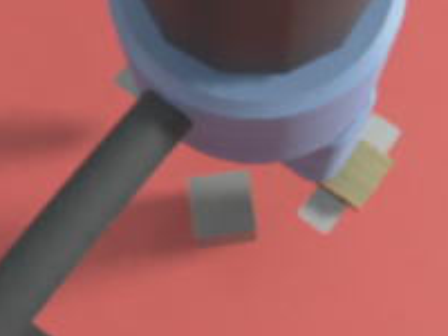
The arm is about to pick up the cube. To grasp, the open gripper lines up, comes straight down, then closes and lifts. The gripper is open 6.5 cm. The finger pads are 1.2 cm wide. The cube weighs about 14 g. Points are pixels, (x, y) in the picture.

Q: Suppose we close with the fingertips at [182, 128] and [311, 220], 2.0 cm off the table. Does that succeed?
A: No.
